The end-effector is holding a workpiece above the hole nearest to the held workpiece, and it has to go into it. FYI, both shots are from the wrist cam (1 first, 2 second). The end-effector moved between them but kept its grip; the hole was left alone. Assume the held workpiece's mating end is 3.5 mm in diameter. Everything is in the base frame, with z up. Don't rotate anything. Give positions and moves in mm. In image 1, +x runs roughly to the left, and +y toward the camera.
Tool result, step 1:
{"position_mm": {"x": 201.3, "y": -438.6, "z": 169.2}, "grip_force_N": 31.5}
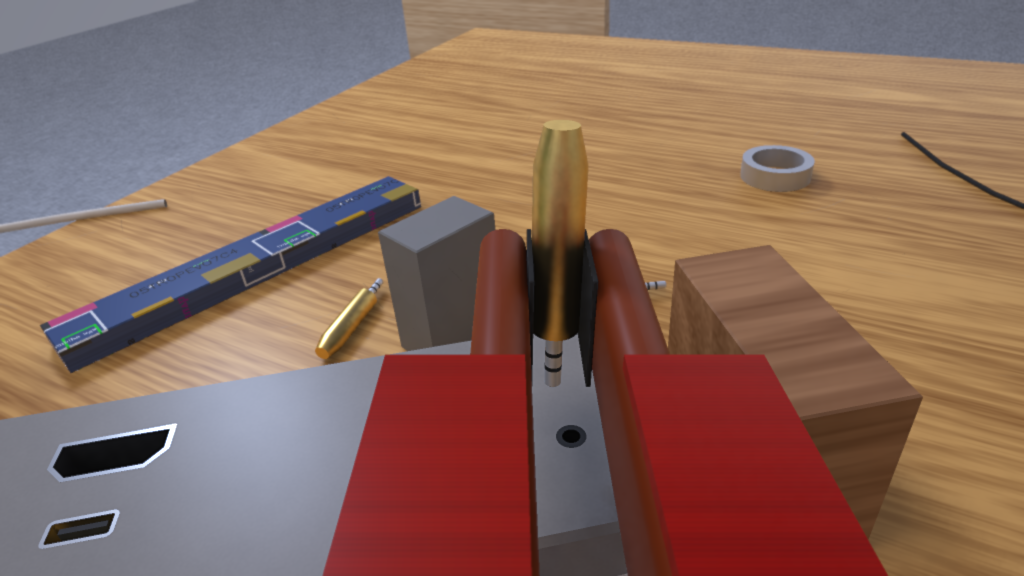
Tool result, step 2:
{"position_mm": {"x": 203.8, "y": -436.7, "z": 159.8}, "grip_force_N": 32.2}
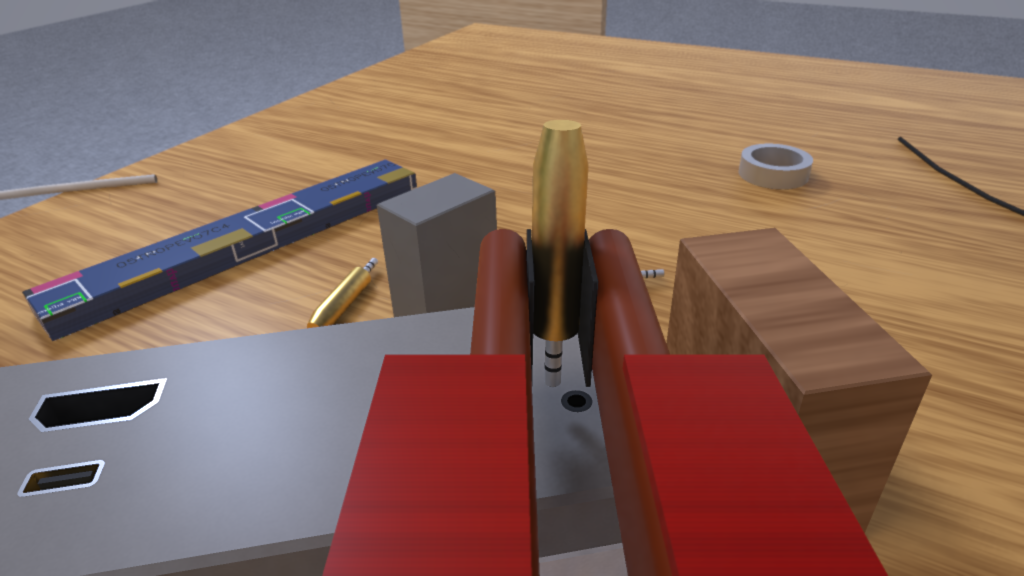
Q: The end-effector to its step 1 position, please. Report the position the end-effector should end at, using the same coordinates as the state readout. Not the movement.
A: {"x": 201.3, "y": -438.6, "z": 169.2}
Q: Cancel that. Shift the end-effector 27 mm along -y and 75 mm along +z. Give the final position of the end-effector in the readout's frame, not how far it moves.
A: {"x": 203.8, "y": -463.7, "z": 234.8}
